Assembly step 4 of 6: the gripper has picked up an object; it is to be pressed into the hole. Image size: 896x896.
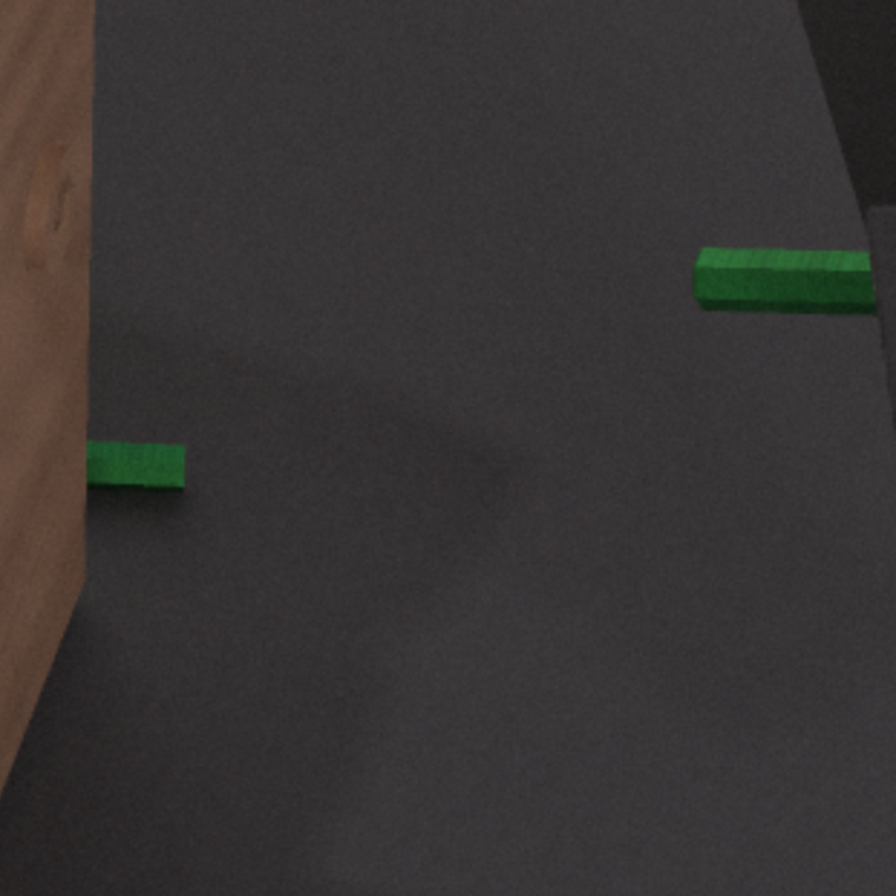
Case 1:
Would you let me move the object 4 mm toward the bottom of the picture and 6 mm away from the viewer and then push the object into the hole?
Not yet. Tilt the object's rear end 9 degrees toward the bottom of the picture and 15 degrees away from the viewer, pivoting on its tip. Then make that move, and push it straight in.
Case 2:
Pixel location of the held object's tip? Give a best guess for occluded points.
(699, 279)
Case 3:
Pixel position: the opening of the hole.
(62, 209)
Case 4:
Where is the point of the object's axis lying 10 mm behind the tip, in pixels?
(831, 282)
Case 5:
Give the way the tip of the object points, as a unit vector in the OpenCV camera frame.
[-0.92, -0.04, 0.40]
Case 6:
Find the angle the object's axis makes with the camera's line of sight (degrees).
74
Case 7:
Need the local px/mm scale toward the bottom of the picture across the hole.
12.8
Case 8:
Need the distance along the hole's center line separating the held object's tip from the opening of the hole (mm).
50
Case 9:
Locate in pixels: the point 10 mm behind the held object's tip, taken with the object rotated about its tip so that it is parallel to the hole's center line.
(832, 304)
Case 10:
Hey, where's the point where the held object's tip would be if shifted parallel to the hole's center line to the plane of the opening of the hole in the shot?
(55, 160)
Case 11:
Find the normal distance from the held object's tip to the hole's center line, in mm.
7
